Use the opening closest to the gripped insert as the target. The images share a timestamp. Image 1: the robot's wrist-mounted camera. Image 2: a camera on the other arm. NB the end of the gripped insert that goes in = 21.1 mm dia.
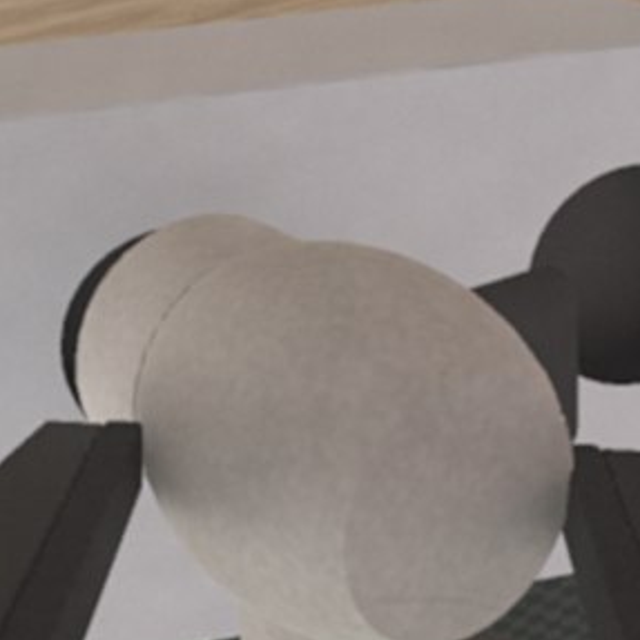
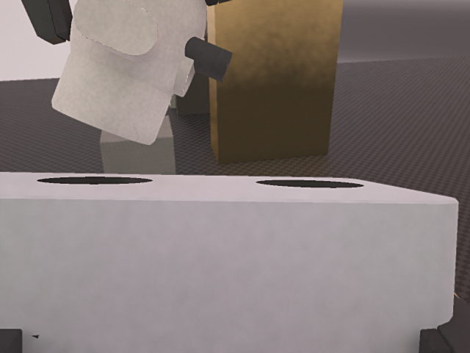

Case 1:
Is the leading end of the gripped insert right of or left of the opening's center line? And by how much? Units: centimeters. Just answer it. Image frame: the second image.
Right, 0.12 cm
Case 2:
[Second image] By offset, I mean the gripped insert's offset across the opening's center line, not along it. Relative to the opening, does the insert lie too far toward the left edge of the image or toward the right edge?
It lies too far toward the right edge.
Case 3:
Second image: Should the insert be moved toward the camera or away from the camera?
toward the camera
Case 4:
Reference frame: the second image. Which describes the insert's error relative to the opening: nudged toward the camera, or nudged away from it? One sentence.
It's nudged away from the camera.
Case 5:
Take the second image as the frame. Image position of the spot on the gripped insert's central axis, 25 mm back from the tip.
(148, 8)
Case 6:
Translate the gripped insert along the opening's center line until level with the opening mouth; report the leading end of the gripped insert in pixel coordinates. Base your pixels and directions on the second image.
(103, 178)
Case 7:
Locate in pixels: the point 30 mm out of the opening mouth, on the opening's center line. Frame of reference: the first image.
(235, 502)
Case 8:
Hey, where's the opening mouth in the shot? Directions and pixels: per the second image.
(97, 180)
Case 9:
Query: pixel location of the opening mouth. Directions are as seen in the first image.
(186, 344)
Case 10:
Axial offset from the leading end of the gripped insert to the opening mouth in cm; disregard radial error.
1.06 cm
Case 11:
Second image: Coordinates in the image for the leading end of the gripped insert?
(103, 126)
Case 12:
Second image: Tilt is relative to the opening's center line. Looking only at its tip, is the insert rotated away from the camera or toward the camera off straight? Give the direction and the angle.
Away from the camera, 7°
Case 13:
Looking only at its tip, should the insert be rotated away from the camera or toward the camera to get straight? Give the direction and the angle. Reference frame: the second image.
Toward the camera, 7°
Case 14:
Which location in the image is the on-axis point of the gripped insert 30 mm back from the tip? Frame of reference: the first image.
(431, 490)
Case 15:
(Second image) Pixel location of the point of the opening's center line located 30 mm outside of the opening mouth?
(97, 22)
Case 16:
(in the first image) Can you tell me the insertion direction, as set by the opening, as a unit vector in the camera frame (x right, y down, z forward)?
[-0.20, -0.26, 0.94]
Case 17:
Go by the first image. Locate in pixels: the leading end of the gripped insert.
(197, 342)
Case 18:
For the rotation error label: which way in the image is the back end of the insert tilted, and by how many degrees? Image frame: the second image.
Right, 20°
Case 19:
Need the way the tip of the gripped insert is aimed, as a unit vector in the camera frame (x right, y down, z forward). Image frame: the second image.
[-0.38, 0.92, 0.06]
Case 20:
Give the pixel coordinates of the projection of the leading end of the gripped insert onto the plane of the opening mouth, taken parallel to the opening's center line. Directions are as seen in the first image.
(183, 299)
